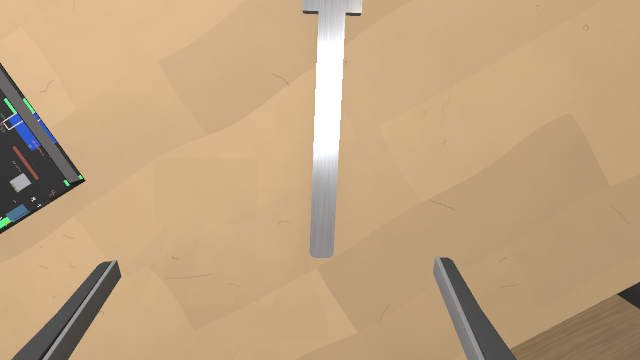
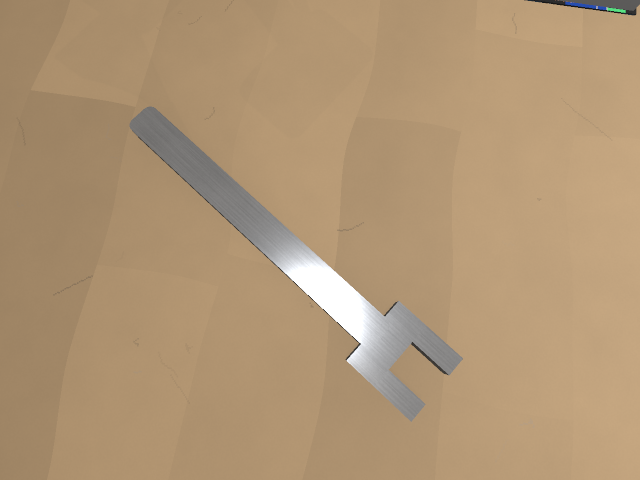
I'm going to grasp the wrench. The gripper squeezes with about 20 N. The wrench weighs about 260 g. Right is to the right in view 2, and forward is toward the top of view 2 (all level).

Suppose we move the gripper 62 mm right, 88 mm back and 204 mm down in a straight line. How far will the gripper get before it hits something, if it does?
About 199 mm
